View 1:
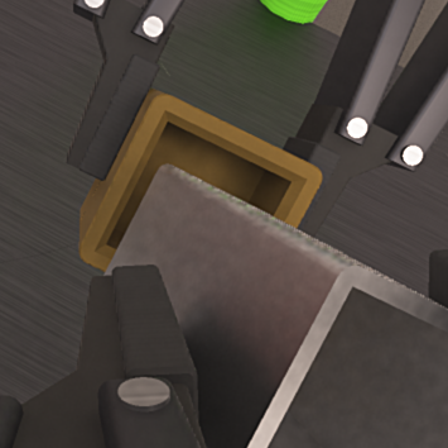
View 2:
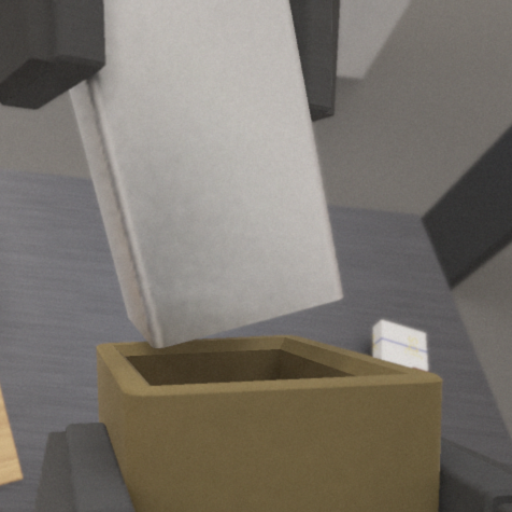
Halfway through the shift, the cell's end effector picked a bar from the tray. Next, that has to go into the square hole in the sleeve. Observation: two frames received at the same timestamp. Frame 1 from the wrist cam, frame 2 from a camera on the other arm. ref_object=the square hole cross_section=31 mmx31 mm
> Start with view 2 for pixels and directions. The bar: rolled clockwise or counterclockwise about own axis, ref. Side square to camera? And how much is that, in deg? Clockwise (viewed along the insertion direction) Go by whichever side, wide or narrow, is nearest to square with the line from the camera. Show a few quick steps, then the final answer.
Across its tip, its midline runs from x=138, y=330 to x=301, y=285
Square to the camera, that would run from x=137, y=325 to x=309, y=288
So it's rolled about 15° counterclockwise
=> 15 deg counterclockwise

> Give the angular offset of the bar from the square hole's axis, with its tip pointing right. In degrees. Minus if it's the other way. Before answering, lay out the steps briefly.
Tip at x=219, y=307
50 mm back along its center line: x=152, y=16
If it were straight, that would be at x=215, y=15
The difference has a component of 61.2 px left
At about 6.29 px/mm, that's 61.2 / 6.29 = 9.7 mm
Its rear end leans asin(9.7 / 50) = 11° that way, so its tip points right
=> 11

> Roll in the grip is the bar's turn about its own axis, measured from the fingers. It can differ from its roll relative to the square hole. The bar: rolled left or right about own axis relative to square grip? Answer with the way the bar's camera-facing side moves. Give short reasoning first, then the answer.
Across its tip, its midline runs from x=138, y=330 to x=301, y=285
Square in the fingers, that would run from x=158, y=336 to x=271, y=283
So it's rolled about 31° left
=> Left

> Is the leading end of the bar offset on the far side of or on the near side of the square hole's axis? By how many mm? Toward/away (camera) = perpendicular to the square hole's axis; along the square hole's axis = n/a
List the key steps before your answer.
View 2: tip at x=219, y=307, square hole at x=230, y=356
View 1: tip at x=188, y=254, square hole at x=200, y=215
Let g be the gap along the axis, d the offset away from view 2's camera, and s the offset to the right in view 2
s ≈ -1.8 mm
In view 2 it looks 8.7 mm out along the axis: 0.98 g + 0.18 d = 8.7
In view 1 it looks -6.7 mm across the axis (right is positive): -0.99 d - 0.13 s = -6.7
Solving: g = 7.6 mm, d = 7.0 mm
=> 7.0 mm to the far side

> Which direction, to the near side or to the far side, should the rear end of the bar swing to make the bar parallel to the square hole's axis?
Far side

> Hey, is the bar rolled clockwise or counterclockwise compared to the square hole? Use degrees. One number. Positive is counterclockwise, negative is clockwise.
-2
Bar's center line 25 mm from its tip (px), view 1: x=249, y=306
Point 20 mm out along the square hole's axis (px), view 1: x=221, y=243
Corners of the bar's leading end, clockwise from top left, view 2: x=126, y=315, x=266, y=277, x=350, y=296, x=154, y=350
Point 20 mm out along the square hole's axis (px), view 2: x=229, y=235
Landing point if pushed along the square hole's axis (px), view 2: x=219, y=349
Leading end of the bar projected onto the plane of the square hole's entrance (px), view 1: x=182, y=243

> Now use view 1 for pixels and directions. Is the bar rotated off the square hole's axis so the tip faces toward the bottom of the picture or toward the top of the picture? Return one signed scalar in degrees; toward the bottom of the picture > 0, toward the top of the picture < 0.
-2

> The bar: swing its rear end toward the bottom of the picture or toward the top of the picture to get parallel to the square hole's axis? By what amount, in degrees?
2 deg up
